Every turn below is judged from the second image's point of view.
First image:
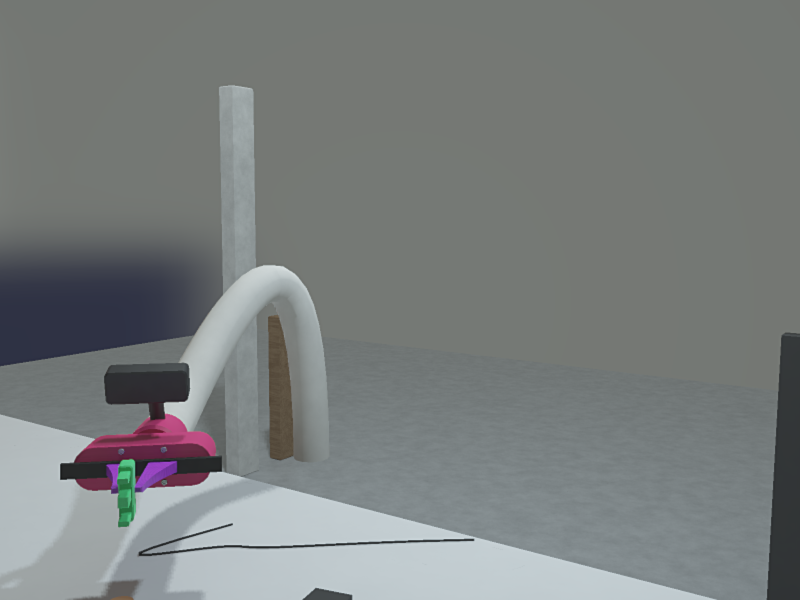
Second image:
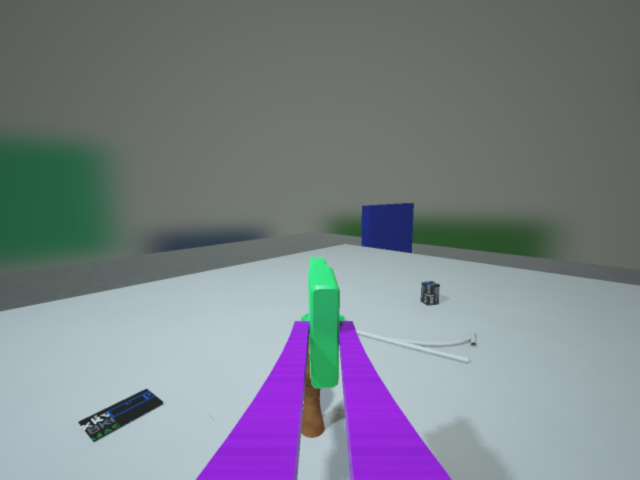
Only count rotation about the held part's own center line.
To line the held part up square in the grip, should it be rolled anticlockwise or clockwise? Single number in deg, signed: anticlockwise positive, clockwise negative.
0
